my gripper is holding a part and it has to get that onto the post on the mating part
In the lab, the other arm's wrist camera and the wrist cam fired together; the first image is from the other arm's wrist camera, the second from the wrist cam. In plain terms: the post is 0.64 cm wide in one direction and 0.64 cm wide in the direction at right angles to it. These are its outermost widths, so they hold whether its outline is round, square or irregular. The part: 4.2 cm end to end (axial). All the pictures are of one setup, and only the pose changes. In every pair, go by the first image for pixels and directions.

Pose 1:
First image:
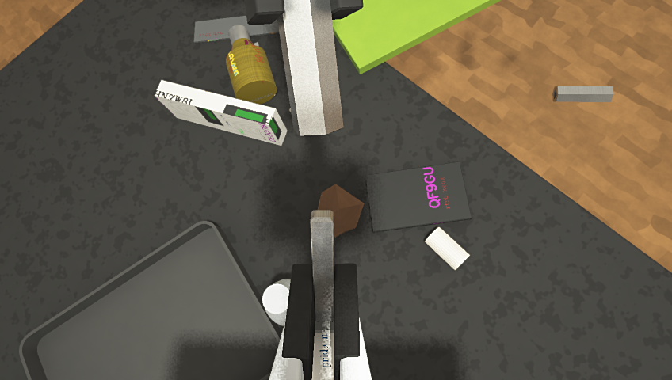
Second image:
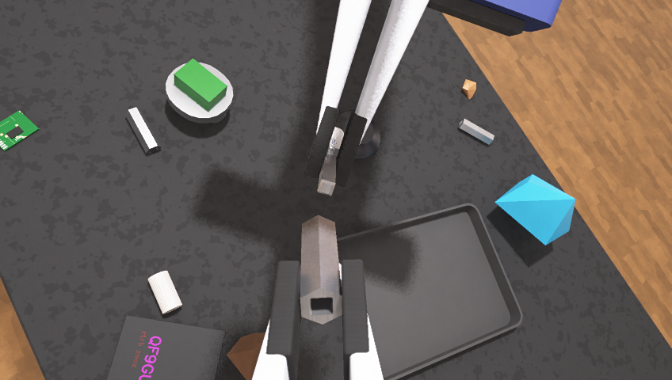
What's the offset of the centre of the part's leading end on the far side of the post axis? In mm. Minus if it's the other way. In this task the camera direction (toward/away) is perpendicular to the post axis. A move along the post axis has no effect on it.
9
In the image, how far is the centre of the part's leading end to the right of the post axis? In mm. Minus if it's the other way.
0

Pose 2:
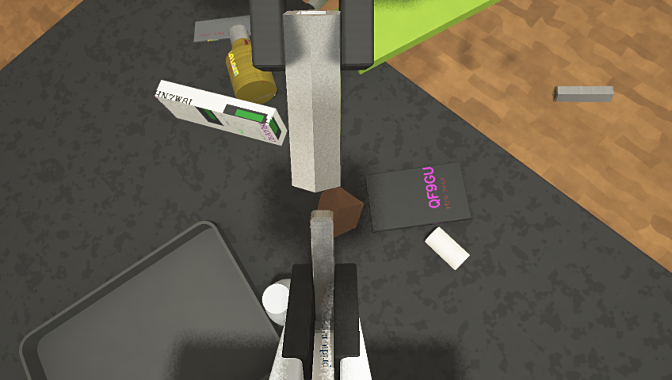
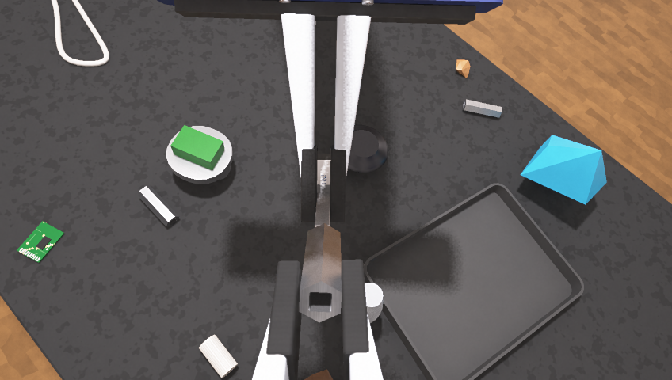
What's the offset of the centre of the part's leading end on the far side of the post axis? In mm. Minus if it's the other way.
-3
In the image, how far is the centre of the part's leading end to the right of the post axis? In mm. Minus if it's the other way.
-1

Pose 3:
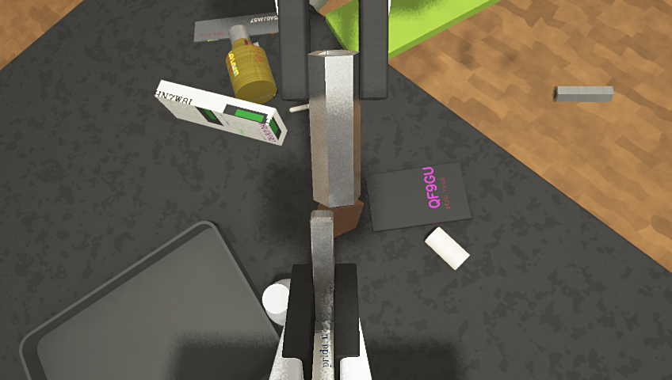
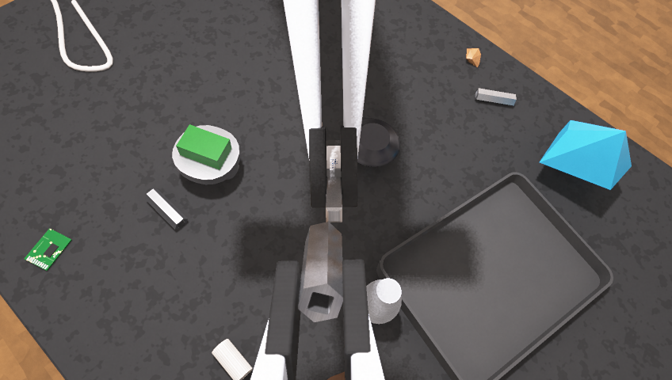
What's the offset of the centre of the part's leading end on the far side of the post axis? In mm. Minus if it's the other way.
8
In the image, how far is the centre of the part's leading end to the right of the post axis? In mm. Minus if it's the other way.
5

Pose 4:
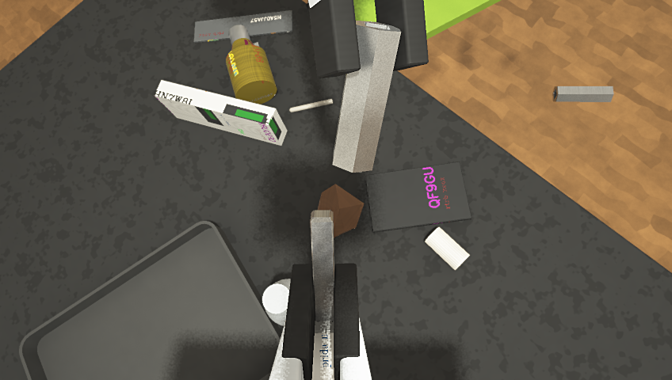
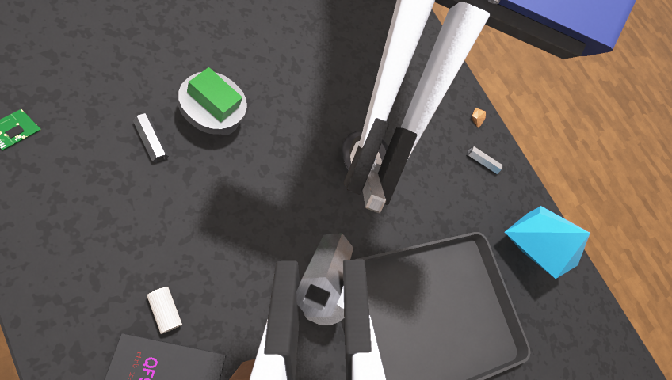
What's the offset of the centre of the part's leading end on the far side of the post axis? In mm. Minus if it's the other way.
20
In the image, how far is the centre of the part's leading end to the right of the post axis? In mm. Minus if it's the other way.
9

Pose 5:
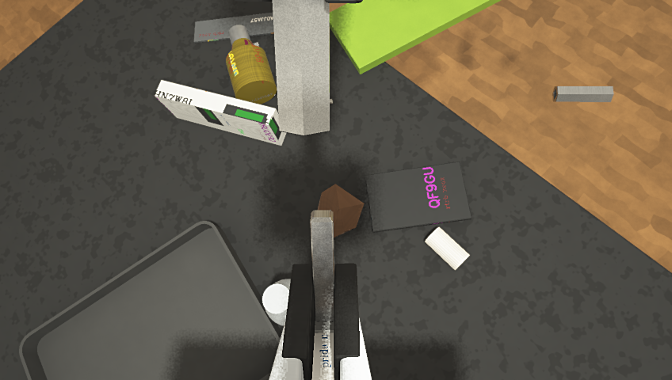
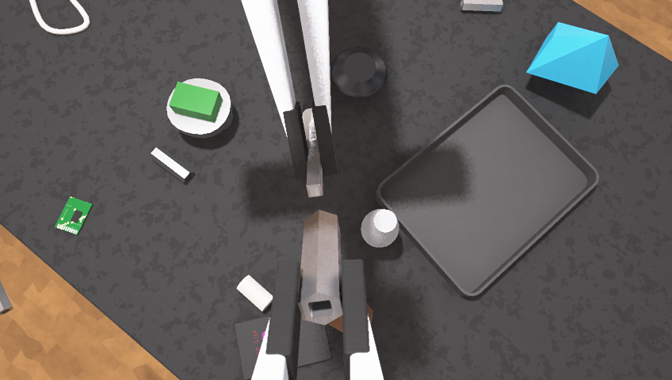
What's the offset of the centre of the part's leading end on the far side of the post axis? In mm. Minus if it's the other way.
-1
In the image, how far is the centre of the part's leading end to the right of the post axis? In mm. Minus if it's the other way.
-3
